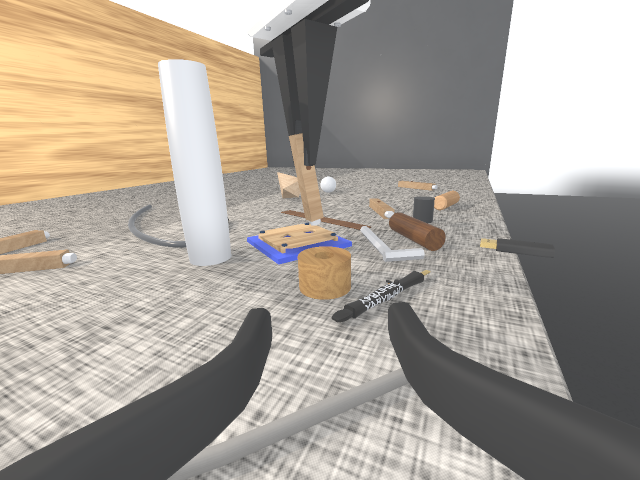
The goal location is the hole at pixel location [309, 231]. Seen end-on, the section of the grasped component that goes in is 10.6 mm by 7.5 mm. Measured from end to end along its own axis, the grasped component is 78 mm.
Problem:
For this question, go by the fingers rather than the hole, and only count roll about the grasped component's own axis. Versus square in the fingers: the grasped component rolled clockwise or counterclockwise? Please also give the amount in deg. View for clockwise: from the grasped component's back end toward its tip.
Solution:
Can't tell exactly from this view: probably between 13 degrees clockwise and 28 degrees counterclockwise. A closer look or another angle would help.
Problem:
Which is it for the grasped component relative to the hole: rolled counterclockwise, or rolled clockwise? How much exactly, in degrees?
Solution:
Unclear from this view: somewhere between 35 degrees clockwise and 5 degrees counterclockwise. I'd look again from closer, or from another side.
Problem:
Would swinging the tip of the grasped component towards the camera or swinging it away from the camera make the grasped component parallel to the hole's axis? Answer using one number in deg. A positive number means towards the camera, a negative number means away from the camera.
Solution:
5
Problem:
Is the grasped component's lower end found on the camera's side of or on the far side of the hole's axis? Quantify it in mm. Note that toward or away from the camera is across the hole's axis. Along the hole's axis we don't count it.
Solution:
Can't tell exactly from this view: probably between 11 mm to the camera's side and 4 mm to the far side. A closer look or another angle would help.
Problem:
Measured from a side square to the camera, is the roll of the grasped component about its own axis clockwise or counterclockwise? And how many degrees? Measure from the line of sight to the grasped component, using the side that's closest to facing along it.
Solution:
Unclear from this view: somewhere between 4 degrees counterclockwise and 44 degrees counterclockwise. A closer look or another angle would help.
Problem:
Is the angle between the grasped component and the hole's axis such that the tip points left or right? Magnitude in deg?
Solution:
9 degrees right
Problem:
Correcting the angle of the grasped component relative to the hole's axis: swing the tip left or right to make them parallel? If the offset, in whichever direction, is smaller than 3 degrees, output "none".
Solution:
left
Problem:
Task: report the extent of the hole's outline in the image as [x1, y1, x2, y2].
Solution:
[303, 229, 316, 232]
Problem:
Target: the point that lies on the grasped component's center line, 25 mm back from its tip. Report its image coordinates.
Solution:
(310, 197)
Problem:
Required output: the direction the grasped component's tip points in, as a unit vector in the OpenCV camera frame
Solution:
[0.17, 0.91, 0.38]
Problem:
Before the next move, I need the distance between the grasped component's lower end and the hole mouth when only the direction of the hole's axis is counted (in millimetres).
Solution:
9
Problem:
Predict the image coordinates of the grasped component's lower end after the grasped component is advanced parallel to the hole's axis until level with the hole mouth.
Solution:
(316, 233)
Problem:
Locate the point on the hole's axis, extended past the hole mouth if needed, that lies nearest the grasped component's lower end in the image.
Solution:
(309, 221)
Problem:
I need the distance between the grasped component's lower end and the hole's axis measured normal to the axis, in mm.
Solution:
10
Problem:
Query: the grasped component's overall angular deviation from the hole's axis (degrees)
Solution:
10
